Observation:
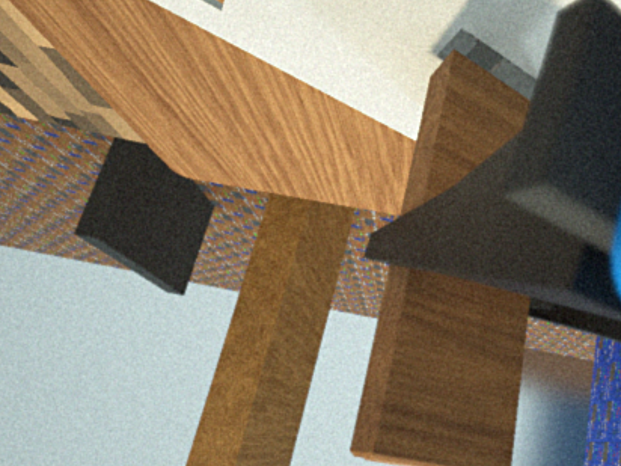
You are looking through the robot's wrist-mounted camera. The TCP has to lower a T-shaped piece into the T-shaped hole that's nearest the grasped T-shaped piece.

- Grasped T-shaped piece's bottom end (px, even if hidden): x=470, y=112
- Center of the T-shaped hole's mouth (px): x=477, y=95
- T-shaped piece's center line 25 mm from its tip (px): x=460, y=170
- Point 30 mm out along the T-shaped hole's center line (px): x=463, y=167
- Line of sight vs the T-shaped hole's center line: 51.0°
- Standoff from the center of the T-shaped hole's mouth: 6.6 mm
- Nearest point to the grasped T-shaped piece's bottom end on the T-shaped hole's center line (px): x=474, y=110
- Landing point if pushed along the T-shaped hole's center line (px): x=473, y=97
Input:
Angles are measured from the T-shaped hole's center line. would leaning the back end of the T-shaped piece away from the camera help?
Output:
yes
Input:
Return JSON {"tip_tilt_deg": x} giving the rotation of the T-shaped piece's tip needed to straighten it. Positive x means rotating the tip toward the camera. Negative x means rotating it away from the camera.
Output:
{"tip_tilt_deg": 3.4}
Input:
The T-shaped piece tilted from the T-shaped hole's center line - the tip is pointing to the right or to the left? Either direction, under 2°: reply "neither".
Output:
neither
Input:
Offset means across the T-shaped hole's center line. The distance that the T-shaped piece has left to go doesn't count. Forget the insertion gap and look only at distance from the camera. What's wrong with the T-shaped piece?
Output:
Too far from the camera.
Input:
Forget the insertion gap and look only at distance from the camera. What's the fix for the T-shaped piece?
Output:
Move it toward the camera.
